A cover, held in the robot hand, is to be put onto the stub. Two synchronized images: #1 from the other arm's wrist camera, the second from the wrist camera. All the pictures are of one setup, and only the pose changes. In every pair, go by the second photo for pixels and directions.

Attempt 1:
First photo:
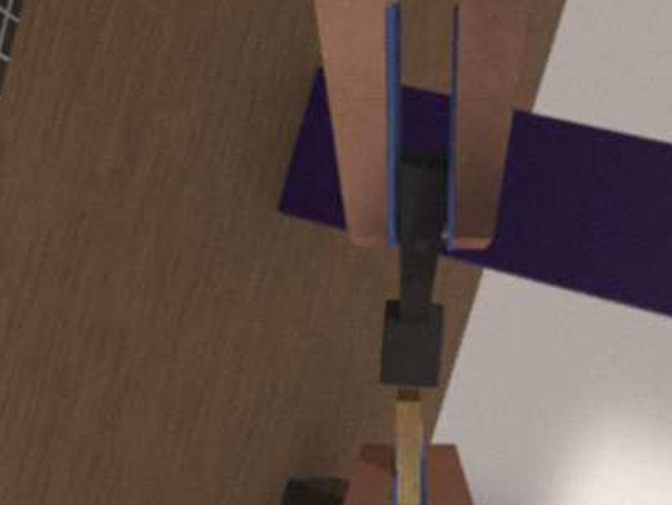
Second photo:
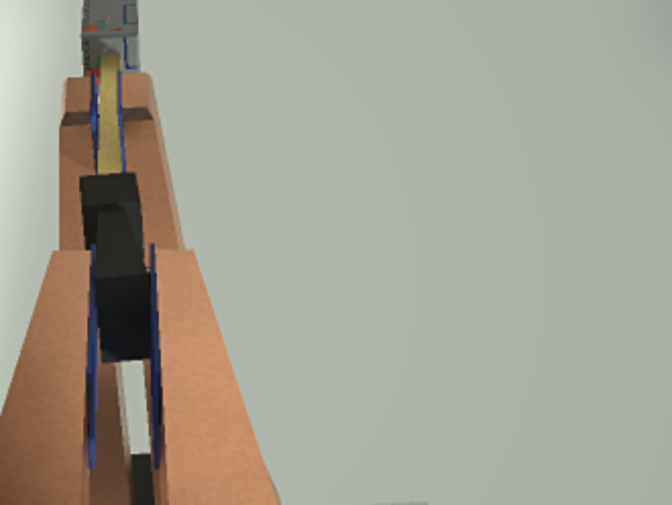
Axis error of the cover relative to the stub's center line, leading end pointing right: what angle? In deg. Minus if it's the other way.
-4

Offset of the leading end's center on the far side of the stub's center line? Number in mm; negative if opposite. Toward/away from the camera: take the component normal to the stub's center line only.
-1.1

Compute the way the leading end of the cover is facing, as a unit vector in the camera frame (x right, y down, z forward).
[-0.06, -0.54, 0.84]

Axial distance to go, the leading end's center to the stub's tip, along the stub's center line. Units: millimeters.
3.2 mm

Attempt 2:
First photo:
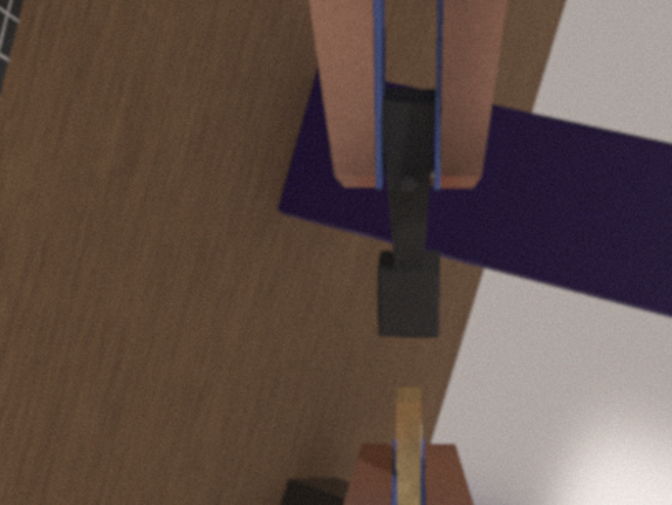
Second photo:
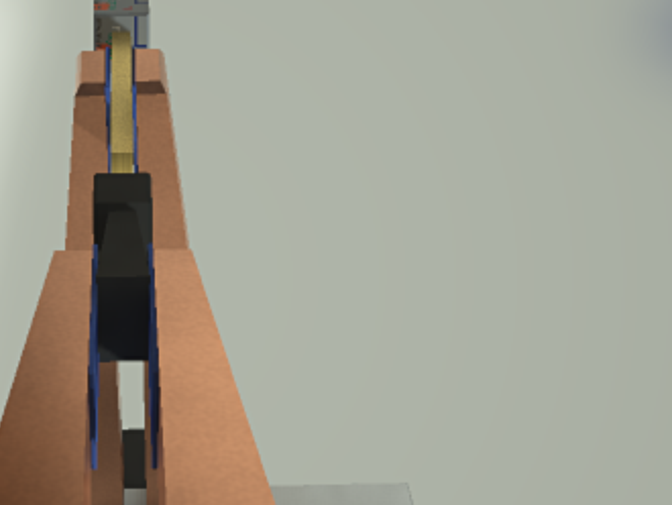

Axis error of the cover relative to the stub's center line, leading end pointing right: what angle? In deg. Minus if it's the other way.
0

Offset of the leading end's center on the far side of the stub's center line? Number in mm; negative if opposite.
0.0

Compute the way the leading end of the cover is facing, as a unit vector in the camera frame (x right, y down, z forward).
[0.01, -0.55, 0.84]

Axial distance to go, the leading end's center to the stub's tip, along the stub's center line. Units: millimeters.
11.4 mm

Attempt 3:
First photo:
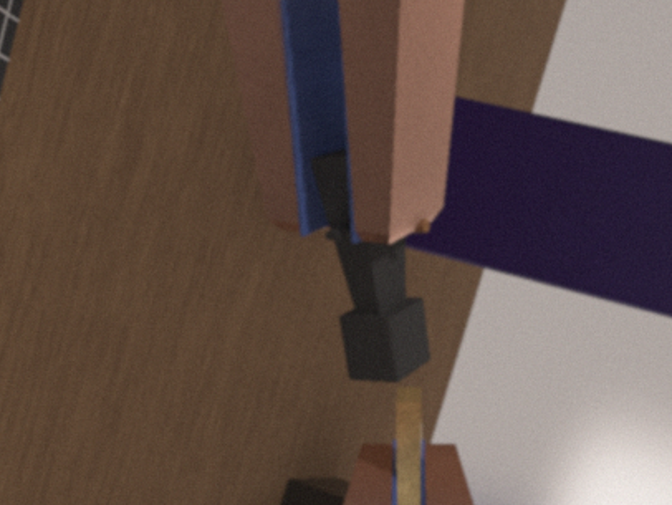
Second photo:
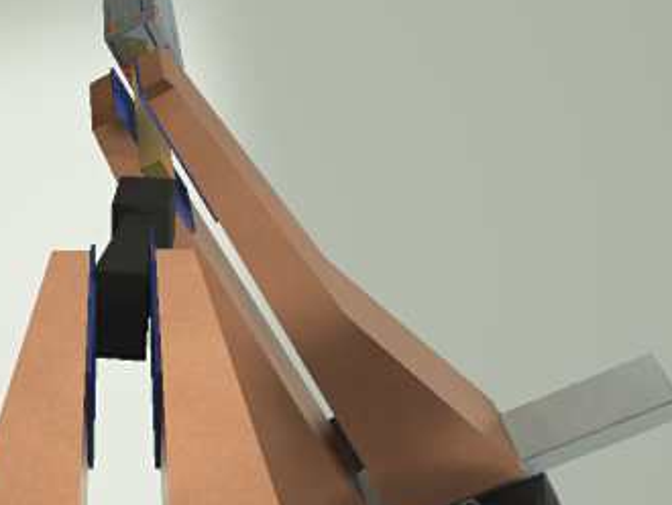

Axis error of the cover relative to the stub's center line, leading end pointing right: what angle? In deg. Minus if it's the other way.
9

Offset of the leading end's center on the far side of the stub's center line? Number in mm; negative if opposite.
2.4

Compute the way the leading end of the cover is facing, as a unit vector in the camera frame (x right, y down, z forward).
[0.15, -0.51, 0.85]

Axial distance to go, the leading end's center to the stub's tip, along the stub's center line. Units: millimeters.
4.7 mm

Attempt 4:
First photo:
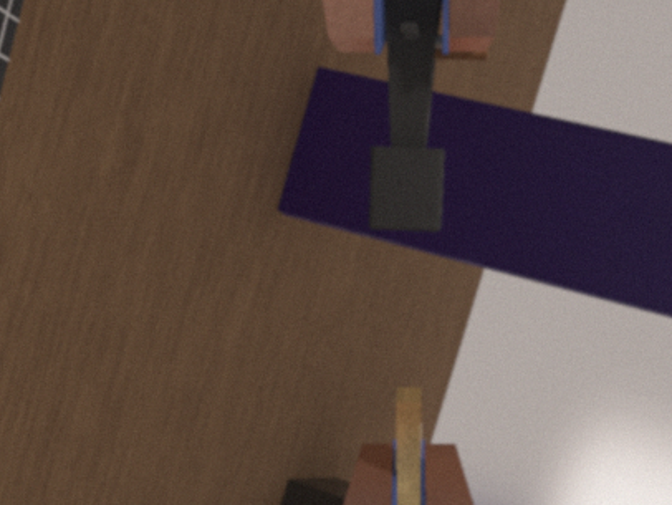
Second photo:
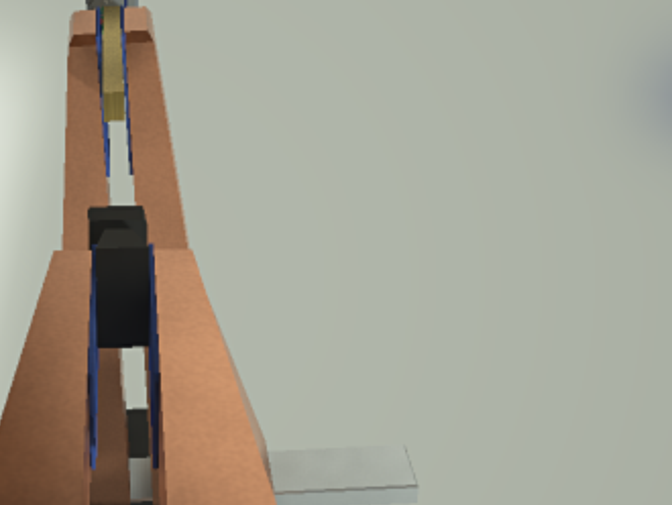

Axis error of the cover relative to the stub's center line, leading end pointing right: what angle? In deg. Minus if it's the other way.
-1

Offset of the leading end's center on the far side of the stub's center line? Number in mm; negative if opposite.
11.2

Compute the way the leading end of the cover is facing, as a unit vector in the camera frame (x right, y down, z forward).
[-0.02, -0.28, 0.96]

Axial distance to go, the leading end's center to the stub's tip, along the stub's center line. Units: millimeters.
28.8 mm
